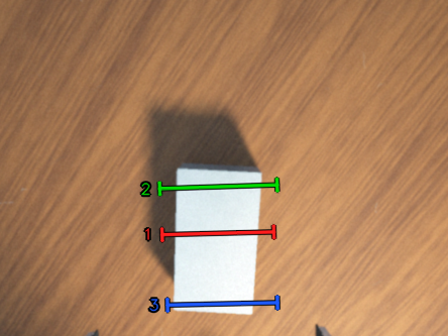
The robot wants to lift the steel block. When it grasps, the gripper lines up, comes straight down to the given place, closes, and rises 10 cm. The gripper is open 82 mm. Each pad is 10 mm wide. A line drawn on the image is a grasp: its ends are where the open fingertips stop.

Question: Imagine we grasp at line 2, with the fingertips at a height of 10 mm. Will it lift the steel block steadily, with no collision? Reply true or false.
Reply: false
